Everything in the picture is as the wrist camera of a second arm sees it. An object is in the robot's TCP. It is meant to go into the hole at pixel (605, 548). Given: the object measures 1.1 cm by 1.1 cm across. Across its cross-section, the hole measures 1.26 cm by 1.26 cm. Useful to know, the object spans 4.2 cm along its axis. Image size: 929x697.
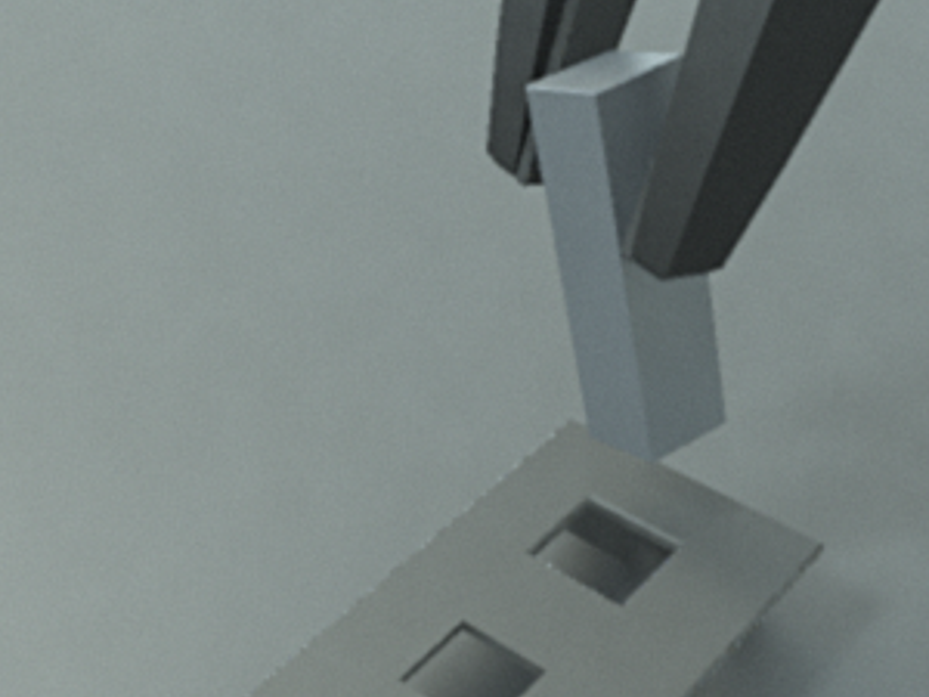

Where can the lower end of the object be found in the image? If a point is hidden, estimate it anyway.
(657, 431)
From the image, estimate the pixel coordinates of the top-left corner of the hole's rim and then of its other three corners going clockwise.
(529, 552), (590, 496), (681, 544), (621, 604)
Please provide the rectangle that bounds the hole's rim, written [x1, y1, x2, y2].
[529, 496, 681, 604]
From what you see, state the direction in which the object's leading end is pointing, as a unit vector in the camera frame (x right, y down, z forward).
[0.26, 0.82, 0.50]
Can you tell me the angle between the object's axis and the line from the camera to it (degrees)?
62
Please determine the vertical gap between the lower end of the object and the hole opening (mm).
9.9
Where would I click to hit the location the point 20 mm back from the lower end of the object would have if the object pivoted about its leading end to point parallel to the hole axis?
(686, 285)
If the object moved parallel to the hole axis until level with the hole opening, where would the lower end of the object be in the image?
(644, 494)
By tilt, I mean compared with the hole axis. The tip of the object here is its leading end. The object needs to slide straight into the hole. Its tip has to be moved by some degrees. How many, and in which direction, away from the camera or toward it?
10 degrees, away from the camera.
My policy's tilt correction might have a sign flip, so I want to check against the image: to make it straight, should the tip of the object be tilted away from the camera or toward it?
The tip should be tilted away from the camera.
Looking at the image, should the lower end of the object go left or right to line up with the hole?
left
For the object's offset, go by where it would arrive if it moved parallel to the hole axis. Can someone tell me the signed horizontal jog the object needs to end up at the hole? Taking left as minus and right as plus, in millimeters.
-3.2 mm
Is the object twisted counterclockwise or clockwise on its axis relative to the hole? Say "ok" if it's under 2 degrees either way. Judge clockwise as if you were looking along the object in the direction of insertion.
clockwise
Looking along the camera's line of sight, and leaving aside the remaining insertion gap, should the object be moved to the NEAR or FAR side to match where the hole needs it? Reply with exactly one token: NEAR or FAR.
NEAR
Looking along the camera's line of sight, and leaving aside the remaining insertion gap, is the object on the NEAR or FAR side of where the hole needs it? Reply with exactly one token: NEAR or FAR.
FAR
